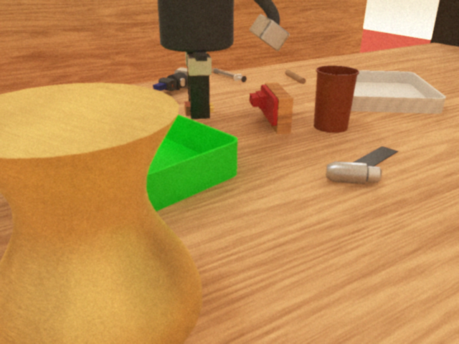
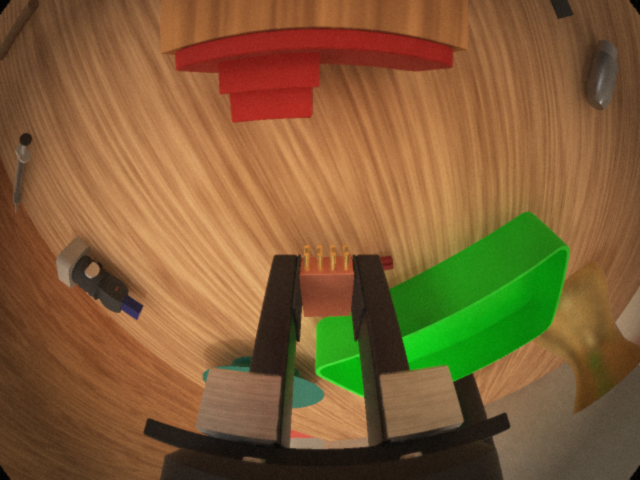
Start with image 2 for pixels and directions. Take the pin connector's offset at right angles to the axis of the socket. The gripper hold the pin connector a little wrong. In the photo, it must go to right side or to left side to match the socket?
Left side
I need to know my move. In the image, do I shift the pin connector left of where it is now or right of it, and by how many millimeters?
Left of it, 16 mm
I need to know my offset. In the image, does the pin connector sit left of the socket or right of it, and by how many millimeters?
Right of it, 16 mm
